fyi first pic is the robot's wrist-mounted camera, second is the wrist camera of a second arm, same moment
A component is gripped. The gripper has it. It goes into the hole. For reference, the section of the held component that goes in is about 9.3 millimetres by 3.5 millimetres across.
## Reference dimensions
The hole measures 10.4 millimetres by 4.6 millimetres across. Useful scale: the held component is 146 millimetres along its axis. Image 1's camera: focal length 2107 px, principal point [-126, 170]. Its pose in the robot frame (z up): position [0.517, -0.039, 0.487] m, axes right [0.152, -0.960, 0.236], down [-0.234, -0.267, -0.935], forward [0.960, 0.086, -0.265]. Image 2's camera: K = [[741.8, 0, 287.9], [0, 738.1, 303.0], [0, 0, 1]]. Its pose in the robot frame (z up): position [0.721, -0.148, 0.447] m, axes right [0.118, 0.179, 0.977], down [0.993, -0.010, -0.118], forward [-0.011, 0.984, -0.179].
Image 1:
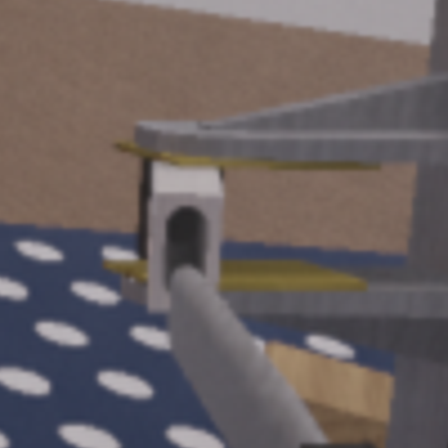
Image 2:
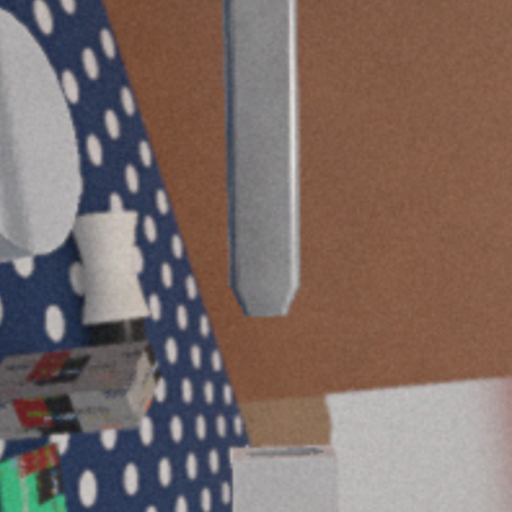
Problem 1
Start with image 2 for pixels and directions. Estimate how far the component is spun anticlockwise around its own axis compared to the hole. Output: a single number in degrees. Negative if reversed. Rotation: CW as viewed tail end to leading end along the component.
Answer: 2

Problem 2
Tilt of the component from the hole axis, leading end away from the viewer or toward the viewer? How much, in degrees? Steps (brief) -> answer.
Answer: Leading end at [265, 314]
30 mm back along its center line: [261, 79]
If it were straight, that would be at [260, 86]
The difference has a component of 8.8 px toward the viewer
At about 2.29 px/mm, that's 8.8 / 2.29 = 3.8 mm
Its tail end leans asin(3.8 / 30) = 7° that way, so its leading end points away from the viewer
Final answer: away, 7°

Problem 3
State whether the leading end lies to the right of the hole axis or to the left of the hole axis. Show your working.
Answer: Leading end at [265, 314], hole at [283, 451]
Gap along the axis ≈ 18.0 mm
Pushed straight in, it lands at [268, 451]
Its miss has a component of 14.9 px to the left
Scale that way ≈ 7.67 px/mm
Offset = 14.9 / 7.67 = 1.9 mm
Final answer: left

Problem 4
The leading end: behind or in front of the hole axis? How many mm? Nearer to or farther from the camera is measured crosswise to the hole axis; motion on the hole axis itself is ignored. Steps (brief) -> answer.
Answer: Leading end at [265, 314], hole at [283, 451]
Gap along the axis ≈ 18.0 mm
Pushed straight in, it lands at [268, 451]
Its miss has a component of 1.0 px away from the viewer
Scale that way ≈ 1.57 px/mm
Offset = 1.0 / 1.57 = 0.6 mm
Final answer: behind, 0.6 mm

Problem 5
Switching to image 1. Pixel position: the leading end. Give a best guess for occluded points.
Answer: [180, 304]

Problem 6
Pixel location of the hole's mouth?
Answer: [185, 253]

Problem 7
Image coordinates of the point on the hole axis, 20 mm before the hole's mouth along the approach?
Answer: [188, 290]

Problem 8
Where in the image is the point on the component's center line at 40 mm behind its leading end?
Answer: [251, 406]

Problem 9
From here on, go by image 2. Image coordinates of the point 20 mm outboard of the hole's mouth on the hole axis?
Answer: [280, 299]

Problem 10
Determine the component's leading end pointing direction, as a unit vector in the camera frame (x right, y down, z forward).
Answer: [0.01, 0.99, 0.13]

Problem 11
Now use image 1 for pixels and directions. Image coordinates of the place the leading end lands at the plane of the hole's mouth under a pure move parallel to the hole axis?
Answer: [178, 270]

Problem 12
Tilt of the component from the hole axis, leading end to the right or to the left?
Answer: left

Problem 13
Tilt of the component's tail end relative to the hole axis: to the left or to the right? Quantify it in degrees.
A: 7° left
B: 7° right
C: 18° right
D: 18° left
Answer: B
